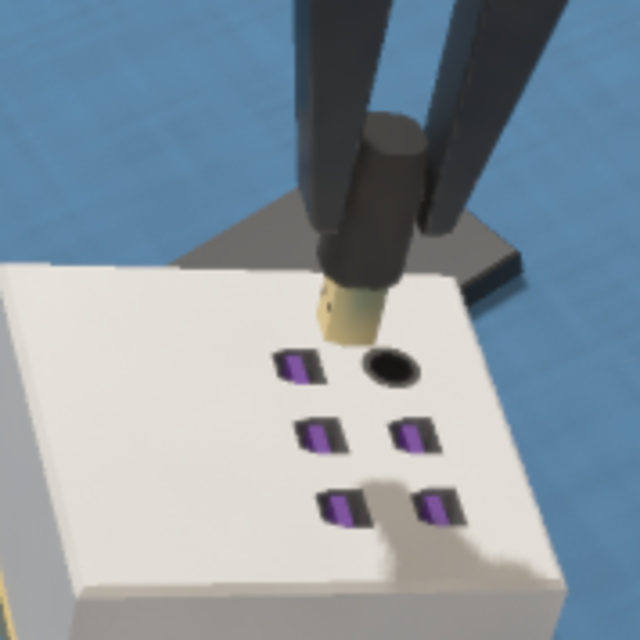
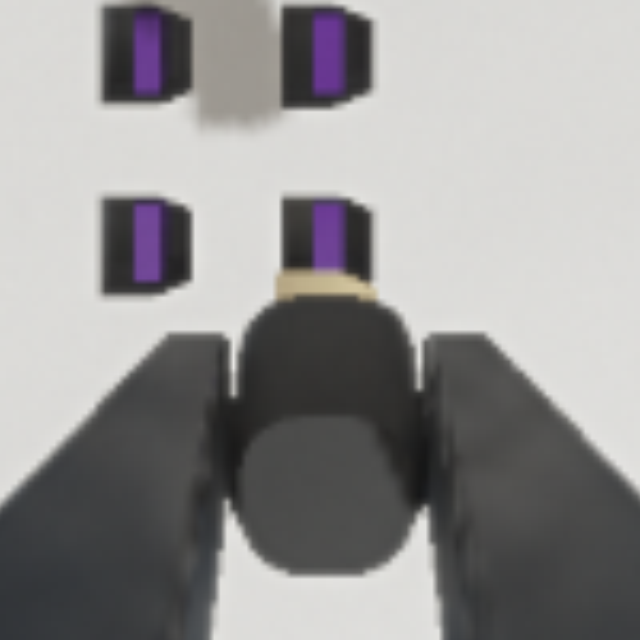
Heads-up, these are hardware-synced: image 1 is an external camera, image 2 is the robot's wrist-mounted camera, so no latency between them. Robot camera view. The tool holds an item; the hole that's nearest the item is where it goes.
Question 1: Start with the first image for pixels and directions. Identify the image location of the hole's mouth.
(320, 436)
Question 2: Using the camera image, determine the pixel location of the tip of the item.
(343, 329)
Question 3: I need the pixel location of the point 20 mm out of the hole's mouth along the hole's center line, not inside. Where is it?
(344, 335)
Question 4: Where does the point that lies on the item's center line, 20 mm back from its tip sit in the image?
(369, 223)
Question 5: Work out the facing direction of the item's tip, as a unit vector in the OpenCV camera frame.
[-0.31, 0.63, 0.71]
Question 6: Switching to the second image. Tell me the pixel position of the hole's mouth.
(327, 245)
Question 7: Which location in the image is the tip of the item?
(326, 325)
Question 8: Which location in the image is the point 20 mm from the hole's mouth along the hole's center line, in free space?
(327, 312)
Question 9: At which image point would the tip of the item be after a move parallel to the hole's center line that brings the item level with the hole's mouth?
(327, 256)
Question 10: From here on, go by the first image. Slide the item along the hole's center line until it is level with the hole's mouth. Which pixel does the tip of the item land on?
(319, 431)
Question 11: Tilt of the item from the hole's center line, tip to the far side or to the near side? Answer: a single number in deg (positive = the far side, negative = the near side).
0
